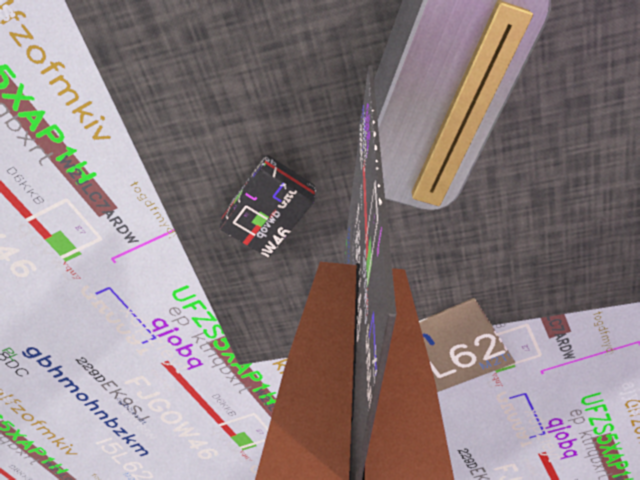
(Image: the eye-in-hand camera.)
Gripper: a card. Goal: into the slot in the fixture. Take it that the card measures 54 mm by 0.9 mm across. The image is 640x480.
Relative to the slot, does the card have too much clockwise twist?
No.
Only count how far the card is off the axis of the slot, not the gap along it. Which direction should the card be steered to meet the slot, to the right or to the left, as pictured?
It should be steered to the right.
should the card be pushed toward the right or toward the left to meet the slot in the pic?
toward the right
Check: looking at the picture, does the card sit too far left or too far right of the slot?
Too far left
